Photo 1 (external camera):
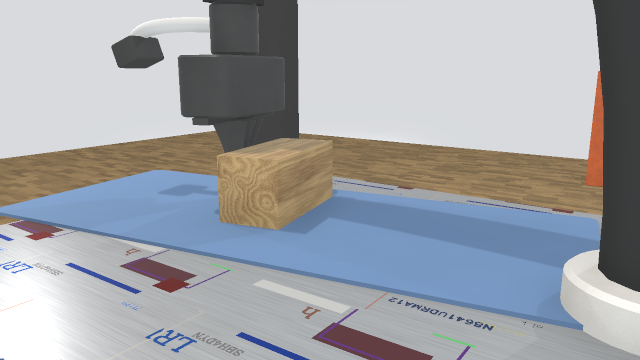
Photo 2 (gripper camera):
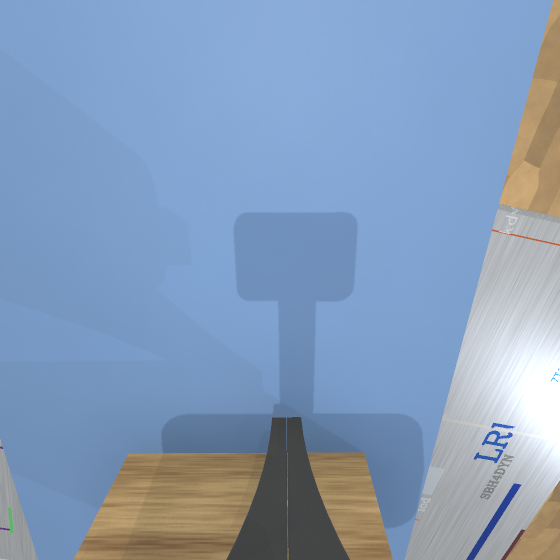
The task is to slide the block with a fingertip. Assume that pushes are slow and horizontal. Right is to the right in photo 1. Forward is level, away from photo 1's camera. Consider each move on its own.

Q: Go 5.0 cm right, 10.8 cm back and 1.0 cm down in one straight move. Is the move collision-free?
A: No

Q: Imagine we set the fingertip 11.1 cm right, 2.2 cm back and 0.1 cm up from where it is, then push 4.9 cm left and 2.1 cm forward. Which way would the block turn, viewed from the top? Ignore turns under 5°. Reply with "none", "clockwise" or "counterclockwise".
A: counterclockwise

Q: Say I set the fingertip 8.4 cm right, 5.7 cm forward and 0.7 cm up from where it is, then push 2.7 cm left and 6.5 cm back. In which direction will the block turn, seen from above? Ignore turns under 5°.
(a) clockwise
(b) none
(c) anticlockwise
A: b

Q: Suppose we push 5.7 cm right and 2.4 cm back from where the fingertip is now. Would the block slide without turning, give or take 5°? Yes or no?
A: No

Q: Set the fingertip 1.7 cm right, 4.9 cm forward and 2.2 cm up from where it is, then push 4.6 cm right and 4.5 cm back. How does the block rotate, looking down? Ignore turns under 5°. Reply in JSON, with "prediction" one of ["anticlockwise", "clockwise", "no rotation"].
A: {"prediction": "clockwise"}

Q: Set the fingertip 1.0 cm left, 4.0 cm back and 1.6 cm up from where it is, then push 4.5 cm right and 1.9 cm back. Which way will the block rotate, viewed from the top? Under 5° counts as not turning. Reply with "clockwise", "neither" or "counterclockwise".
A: counterclockwise

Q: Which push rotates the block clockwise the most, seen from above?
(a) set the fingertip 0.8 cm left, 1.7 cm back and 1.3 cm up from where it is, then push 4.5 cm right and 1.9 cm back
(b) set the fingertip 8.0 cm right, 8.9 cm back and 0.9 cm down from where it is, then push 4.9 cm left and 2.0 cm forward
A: (b)

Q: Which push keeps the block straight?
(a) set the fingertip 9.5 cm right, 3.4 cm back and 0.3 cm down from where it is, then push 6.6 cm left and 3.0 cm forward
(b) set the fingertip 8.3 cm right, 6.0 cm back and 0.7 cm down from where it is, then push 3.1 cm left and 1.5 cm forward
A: (b)

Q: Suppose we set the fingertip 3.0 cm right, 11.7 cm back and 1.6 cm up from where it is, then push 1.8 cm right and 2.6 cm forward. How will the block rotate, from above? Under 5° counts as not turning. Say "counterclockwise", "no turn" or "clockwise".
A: counterclockwise

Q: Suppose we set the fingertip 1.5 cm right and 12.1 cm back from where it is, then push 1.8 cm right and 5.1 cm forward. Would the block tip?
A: No

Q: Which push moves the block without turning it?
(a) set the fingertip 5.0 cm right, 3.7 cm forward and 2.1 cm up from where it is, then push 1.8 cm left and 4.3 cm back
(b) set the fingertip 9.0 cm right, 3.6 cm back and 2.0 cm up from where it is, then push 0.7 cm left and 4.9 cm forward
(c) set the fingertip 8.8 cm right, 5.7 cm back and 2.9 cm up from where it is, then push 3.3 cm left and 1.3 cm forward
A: (c)
